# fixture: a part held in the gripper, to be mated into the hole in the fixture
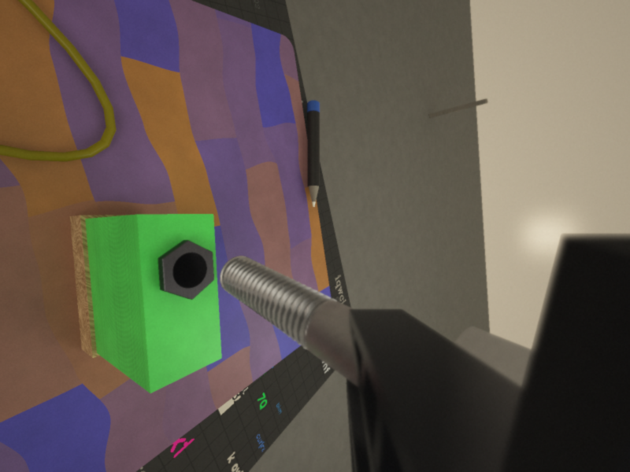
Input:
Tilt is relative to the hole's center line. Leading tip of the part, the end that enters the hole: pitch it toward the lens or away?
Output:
Toward the lens
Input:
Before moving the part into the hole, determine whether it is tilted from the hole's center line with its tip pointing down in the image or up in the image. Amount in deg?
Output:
12.9° up
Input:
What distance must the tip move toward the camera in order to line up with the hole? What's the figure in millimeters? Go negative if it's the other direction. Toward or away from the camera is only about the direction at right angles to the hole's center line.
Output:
-1.0
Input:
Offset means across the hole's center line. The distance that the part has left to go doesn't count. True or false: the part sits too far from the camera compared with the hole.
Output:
False
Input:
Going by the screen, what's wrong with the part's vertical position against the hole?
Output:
It's high
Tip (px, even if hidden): x=237, y=273
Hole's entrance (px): x=190, y=270
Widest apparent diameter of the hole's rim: 37 px
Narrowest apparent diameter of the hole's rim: 33 px
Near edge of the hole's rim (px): x=173, y=267
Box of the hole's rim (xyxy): [172, 252, 206, 288]
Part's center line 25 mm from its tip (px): x=265, y=290
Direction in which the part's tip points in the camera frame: [-0.69, -0.20, 0.70]
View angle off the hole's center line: 30.5°
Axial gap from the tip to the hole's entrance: 44.5 mm
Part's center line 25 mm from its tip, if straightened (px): x=273, y=278
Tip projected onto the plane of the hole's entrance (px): x=189, y=267
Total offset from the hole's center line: 1.9 mm
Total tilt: 14.3°
